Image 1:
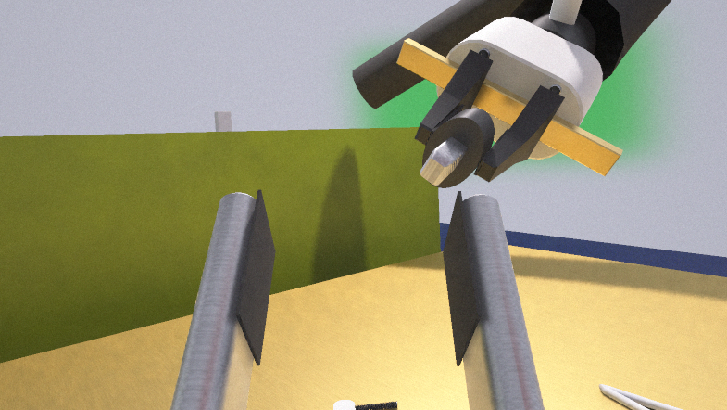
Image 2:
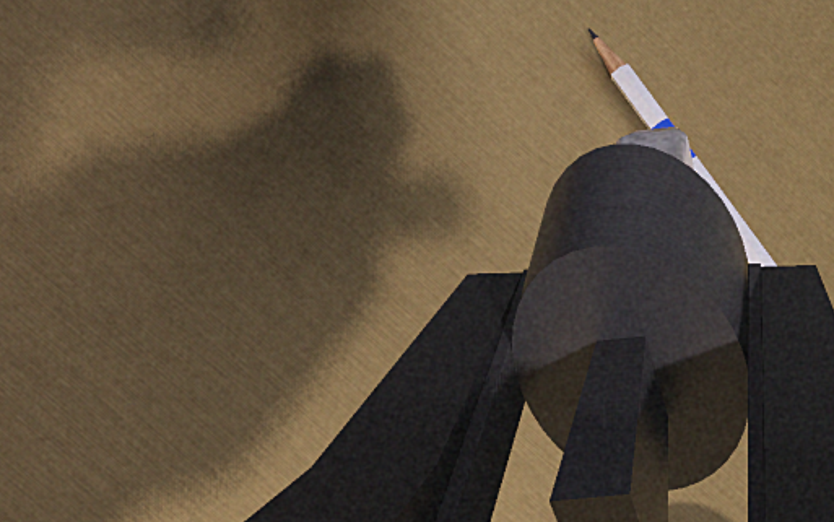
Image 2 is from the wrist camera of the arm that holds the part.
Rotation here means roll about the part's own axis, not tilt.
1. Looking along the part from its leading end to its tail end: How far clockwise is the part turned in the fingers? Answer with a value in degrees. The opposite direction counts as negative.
+6.3
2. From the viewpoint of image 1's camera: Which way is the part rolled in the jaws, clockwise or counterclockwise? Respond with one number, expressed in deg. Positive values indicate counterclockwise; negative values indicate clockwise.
-6.3
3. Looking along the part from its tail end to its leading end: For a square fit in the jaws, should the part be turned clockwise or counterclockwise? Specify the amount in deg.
6.3° clockwise
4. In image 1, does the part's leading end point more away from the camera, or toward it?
Toward
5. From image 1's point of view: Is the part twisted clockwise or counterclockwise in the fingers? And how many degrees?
6.3° clockwise
